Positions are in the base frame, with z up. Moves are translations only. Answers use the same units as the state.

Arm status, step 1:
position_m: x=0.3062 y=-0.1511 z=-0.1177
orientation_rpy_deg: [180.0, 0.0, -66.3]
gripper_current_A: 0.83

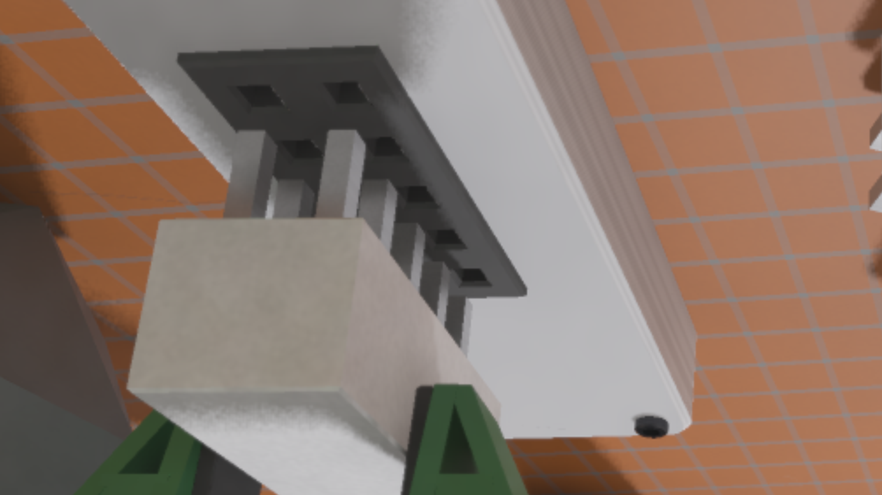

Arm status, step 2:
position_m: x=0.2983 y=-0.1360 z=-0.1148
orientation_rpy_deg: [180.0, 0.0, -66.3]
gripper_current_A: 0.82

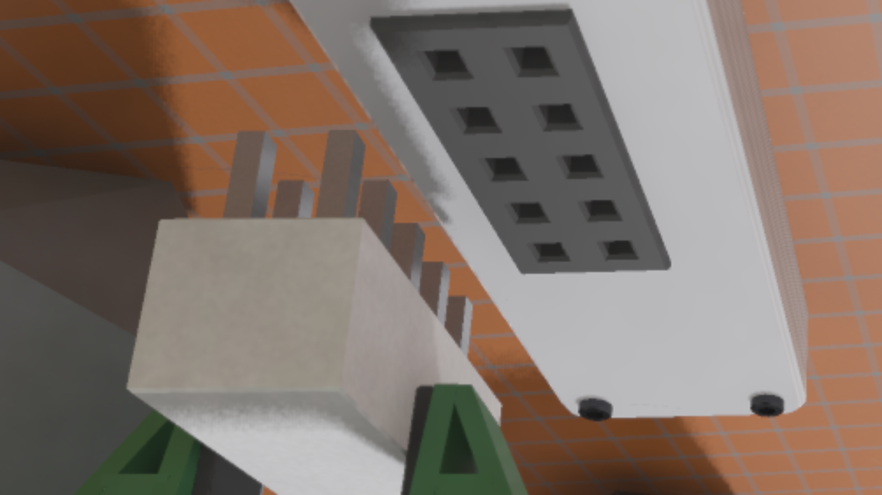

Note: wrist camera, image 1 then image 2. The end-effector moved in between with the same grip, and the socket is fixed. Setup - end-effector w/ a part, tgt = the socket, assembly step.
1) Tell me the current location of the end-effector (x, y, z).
x=0.2983 y=-0.1360 z=-0.1148

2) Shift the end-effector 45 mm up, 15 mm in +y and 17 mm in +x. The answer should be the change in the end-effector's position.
x=0.0170 y=0.0150 z=0.0450

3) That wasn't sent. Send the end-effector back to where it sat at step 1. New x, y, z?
x=0.3062 y=-0.1511 z=-0.1177
